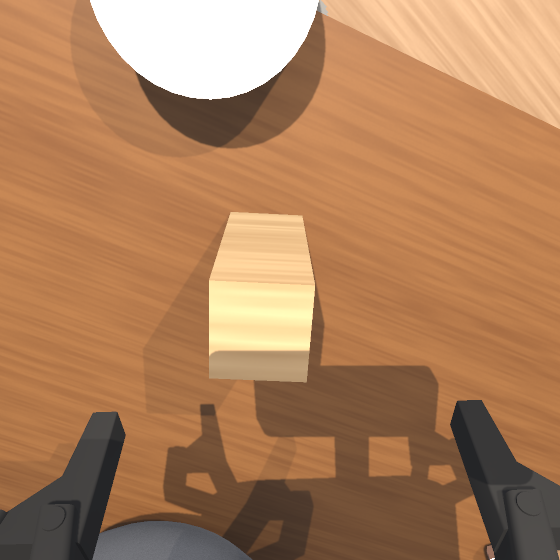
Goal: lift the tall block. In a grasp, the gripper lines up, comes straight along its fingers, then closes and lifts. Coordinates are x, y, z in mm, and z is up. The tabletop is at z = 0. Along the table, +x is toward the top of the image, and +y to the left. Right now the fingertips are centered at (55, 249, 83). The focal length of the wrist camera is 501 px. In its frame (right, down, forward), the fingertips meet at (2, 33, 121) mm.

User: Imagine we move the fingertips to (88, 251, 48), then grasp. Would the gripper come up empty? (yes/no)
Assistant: no
